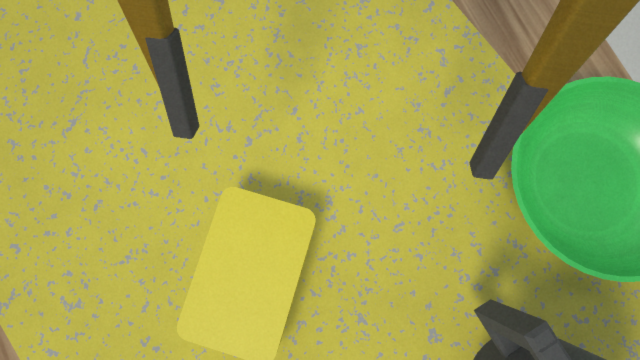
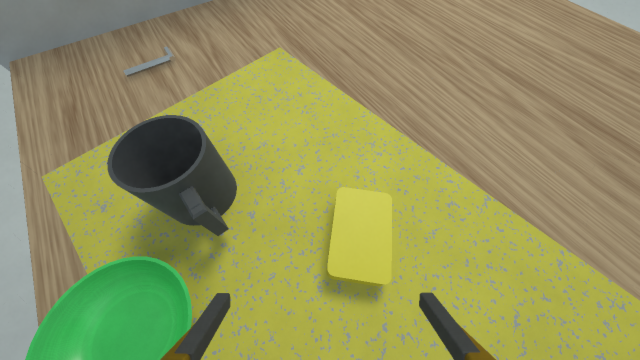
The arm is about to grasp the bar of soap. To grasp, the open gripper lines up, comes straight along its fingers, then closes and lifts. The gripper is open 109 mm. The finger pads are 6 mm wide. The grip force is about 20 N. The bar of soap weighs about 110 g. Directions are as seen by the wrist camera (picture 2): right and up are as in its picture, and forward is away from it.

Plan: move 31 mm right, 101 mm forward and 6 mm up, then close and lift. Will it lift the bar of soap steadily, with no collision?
Yes
